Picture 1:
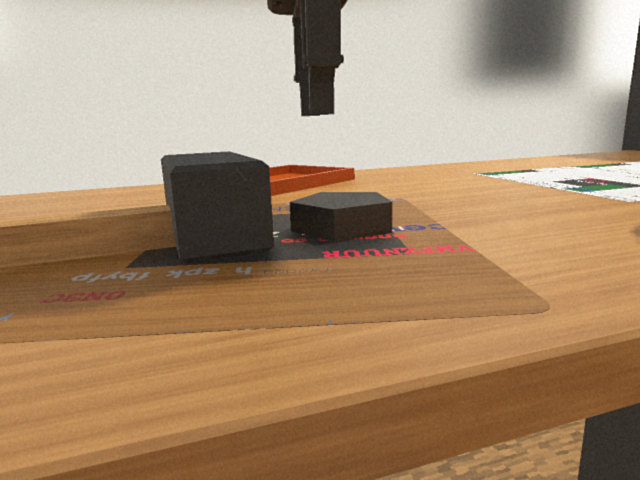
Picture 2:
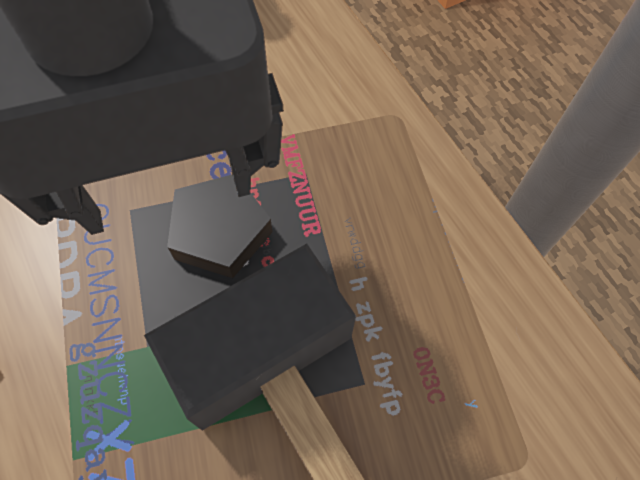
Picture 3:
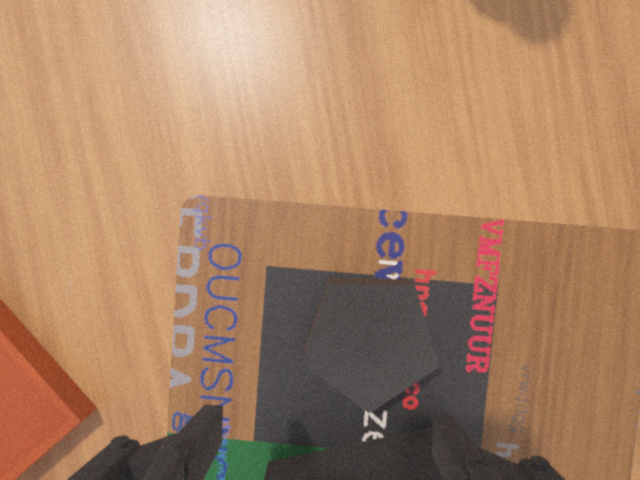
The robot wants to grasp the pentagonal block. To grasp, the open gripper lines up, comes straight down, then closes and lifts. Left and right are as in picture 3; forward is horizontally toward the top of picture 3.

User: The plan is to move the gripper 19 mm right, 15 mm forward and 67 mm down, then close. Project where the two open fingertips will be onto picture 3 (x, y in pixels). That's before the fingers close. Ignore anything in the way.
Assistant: (295, 328) and (435, 333)

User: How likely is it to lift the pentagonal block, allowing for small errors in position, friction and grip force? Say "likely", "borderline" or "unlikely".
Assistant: likely
